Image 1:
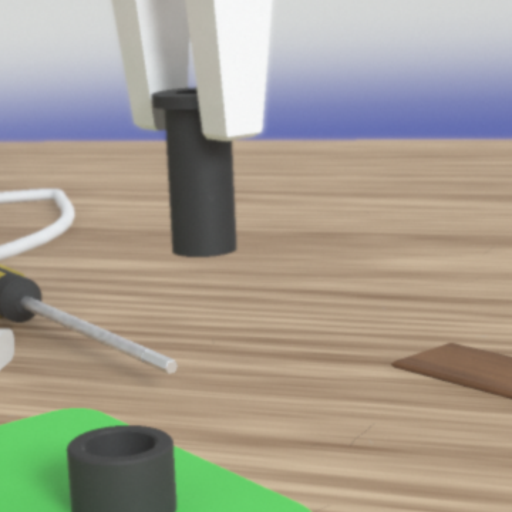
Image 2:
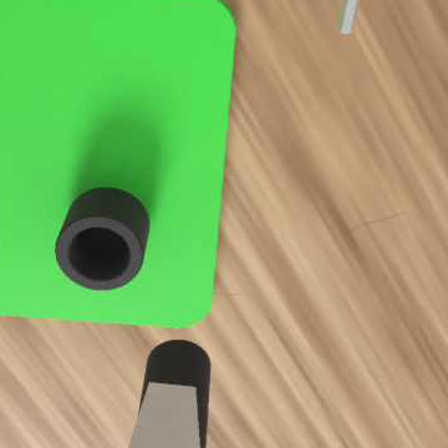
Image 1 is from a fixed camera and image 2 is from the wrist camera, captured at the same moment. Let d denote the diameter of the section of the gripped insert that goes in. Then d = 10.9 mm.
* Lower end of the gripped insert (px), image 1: [204, 250]
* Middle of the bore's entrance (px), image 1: [119, 442]
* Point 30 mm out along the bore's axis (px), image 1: [107, 266]
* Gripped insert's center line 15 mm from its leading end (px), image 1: [200, 161]
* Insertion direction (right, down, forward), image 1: [0.06, 0.97, 0.23]
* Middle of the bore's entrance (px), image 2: [99, 254]
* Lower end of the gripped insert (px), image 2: [178, 365]
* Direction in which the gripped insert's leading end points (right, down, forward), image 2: [0.00, -0.36, 0.93]
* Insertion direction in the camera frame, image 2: [0.00, -0.36, 0.93]
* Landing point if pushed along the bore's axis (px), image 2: [190, 266]
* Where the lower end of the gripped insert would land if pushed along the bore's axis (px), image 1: [213, 418]
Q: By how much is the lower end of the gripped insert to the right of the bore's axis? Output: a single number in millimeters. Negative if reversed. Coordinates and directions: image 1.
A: 15.9
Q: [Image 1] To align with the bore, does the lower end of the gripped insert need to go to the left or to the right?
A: Left
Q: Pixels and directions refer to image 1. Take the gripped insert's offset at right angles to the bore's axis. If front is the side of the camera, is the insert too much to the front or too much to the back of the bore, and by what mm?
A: Too much to the back, 9.1 mm.
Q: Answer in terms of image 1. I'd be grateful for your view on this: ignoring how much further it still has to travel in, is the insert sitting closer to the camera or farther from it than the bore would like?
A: farther
